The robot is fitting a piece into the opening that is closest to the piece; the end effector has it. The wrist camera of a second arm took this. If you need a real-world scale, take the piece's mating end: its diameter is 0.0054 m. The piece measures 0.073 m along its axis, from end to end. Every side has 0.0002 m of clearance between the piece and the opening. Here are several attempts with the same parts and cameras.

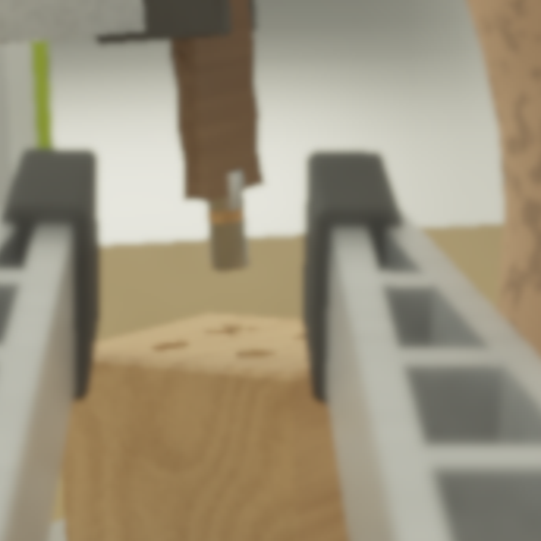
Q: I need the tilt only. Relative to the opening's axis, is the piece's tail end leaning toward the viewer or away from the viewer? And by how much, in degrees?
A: 4° toward

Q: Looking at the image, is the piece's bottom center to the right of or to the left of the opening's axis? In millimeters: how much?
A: 3.0 mm left

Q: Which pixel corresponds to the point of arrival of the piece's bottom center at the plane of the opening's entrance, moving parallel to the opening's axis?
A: (234, 353)

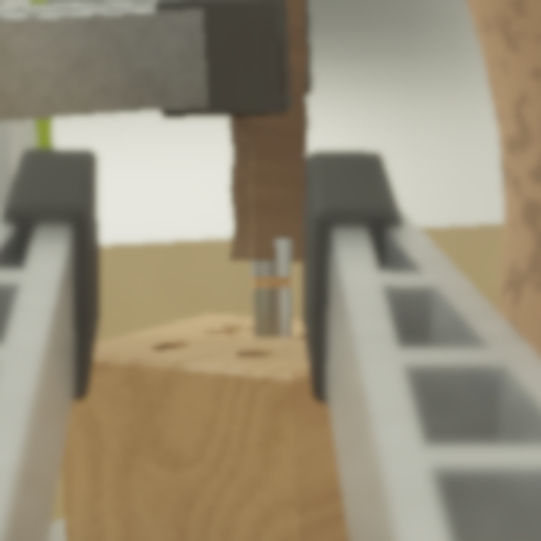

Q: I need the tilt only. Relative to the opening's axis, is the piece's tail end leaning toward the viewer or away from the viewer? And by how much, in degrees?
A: 9° away

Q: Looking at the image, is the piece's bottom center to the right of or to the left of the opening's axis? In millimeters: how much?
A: 2.4 mm right

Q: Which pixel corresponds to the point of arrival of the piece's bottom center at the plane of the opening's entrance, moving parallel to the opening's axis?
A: (273, 354)

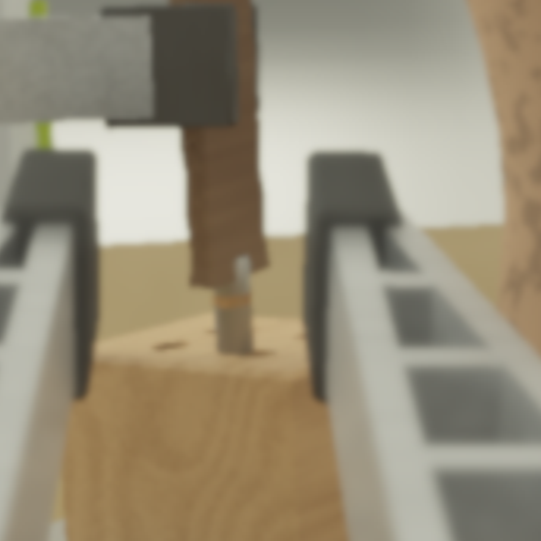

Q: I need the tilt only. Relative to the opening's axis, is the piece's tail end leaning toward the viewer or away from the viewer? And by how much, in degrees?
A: 5° toward

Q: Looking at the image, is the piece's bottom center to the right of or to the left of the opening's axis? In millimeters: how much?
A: 2.8 mm left

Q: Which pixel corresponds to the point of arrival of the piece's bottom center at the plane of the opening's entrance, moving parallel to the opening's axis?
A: (235, 353)

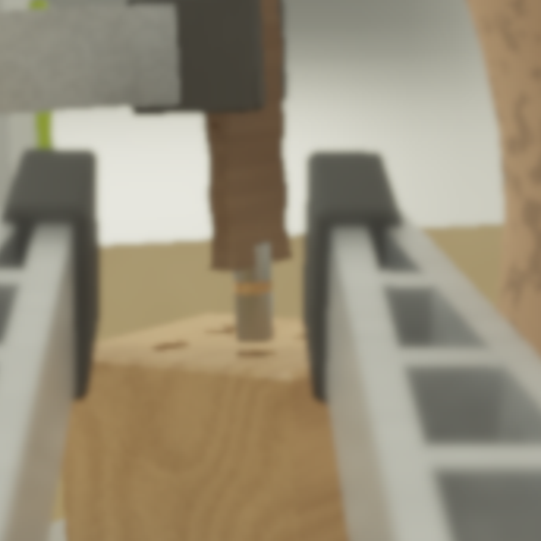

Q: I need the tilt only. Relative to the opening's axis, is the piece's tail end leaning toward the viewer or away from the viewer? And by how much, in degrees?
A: 0°

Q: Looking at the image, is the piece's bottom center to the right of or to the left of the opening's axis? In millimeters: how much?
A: 0.0 mm

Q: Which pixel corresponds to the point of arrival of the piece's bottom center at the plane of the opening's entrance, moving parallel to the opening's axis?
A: (256, 353)

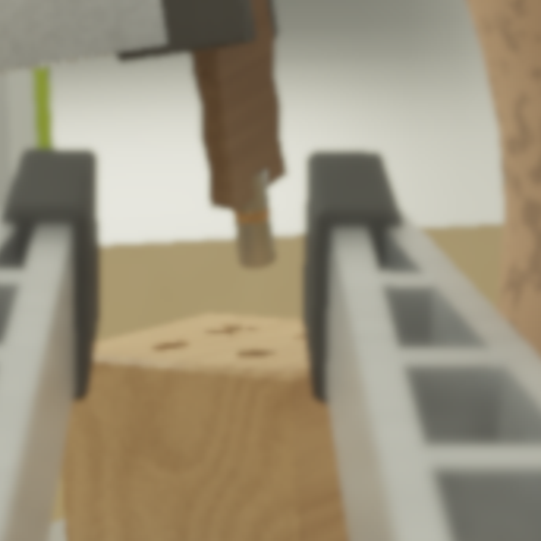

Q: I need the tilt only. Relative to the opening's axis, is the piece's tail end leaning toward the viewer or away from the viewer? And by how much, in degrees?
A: 17° toward

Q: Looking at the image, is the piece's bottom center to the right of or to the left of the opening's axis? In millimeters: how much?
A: 0.8 mm right

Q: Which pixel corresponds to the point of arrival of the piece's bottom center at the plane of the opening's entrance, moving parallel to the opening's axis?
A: (261, 351)

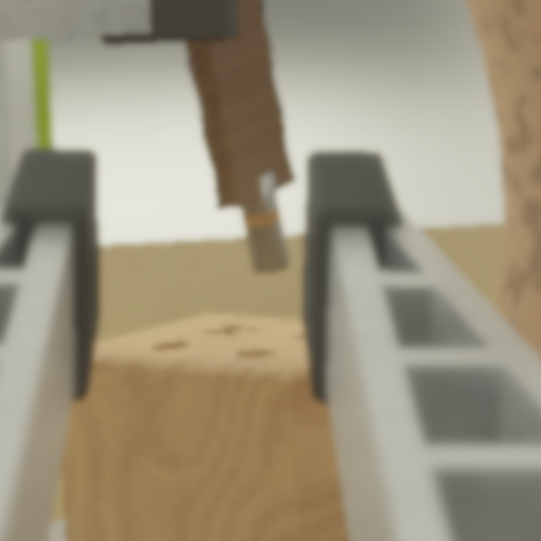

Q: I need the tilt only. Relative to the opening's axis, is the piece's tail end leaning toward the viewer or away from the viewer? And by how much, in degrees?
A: 7° toward

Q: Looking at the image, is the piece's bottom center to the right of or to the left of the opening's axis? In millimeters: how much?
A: 2.7 mm right

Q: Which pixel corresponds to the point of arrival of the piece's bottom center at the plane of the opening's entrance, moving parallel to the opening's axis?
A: (275, 352)

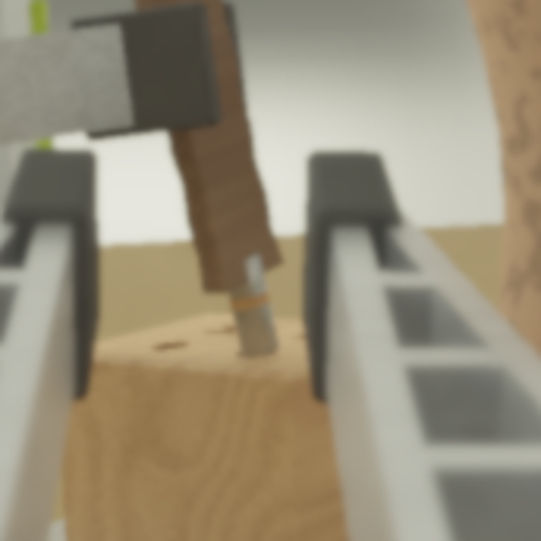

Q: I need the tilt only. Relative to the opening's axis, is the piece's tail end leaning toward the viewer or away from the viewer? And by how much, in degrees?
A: 4° toward

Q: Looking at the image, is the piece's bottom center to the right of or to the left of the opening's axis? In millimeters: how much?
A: 0.7 mm right

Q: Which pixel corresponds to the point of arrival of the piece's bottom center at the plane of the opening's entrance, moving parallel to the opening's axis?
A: (261, 356)

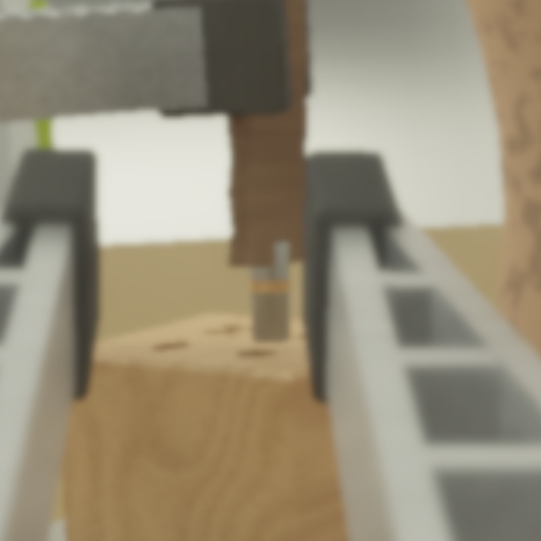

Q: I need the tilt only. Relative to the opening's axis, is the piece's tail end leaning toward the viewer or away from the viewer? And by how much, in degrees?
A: 3° away

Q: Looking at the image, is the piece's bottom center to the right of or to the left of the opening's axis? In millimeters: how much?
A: 2.2 mm right

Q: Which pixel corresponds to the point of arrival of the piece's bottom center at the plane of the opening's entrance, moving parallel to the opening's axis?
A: (271, 355)
